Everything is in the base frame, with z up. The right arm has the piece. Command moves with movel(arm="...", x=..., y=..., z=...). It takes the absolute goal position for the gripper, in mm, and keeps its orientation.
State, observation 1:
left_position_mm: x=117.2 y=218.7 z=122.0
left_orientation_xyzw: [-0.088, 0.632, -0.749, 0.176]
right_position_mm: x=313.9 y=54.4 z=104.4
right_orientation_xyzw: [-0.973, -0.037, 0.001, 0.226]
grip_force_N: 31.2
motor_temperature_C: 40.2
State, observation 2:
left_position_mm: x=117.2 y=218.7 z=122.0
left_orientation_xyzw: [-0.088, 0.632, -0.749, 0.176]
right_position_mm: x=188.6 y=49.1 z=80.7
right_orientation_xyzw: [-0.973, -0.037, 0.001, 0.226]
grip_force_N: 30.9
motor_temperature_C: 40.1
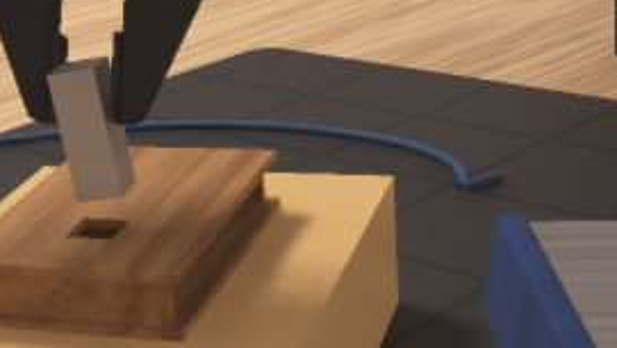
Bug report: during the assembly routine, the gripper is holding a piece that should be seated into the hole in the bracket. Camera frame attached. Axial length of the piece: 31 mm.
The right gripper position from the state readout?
x=188.6 y=49.1 z=80.7

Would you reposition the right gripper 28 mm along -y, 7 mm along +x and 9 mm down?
movel(arm="right", x=195.6, y=21.1, z=71.7)

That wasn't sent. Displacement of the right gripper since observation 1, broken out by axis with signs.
x=-125.3 y=-5.3 z=-23.7
